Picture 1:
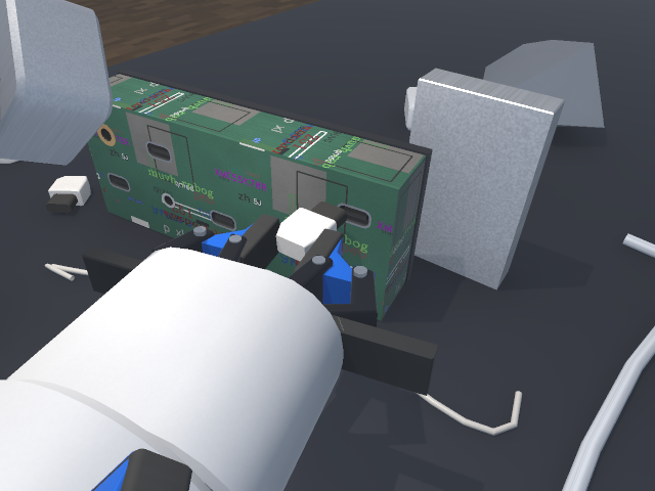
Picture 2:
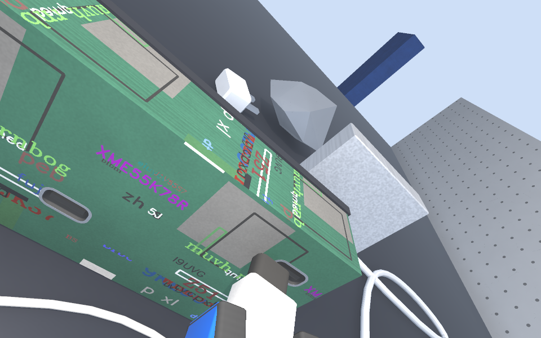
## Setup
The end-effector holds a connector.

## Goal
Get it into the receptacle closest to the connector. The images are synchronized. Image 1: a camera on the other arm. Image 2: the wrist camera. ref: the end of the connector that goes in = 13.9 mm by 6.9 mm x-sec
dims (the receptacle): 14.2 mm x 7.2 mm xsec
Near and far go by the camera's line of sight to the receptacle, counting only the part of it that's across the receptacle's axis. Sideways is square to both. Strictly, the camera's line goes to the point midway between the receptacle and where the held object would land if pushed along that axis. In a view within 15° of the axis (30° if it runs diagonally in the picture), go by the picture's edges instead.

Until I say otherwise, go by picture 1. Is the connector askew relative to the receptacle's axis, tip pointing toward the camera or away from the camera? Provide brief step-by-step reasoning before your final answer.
If it were straight, the connector would be seen about 43° from end-on
It's seen about 49° from end-on
Its tail end leans 49 - 43 = 6° away from the camera, so its tip points toward the camera
Answer: toward
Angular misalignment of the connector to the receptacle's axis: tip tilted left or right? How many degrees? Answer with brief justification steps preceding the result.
Tip at (333, 211)
20 mm back along its center line: (305, 236)
If it were straight, that would be at (309, 236)
The difference has a component of 3.5 px left
At about 2.53 px/mm, that's 3.5 / 2.53 = 1.4 mm
Its tail end leans asin(1.4 / 20) = 4° that way, so its tip points right
Answer: right, 4°
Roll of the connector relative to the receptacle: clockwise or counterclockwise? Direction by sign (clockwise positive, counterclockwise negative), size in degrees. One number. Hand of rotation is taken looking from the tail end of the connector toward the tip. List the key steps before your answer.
Across its tip, its midline runs from (319, 206) to (347, 216)
Matched to the receptacle, that would run from (319, 205) to (347, 217)
So it's rolled about 2° counterclockwise
Answer: -2
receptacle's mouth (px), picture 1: (353, 215)
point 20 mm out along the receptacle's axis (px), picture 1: (331, 241)
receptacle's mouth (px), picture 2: (287, 273)
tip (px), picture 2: (270, 266)
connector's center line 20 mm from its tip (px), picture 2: (257, 323)
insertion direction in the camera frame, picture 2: [0.07, -0.55, 0.83]
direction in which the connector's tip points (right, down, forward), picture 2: [0.18, -0.51, 0.84]
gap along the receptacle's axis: 2.0 mm
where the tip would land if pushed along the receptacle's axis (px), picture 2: (271, 261)
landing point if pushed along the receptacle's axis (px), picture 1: (335, 208)
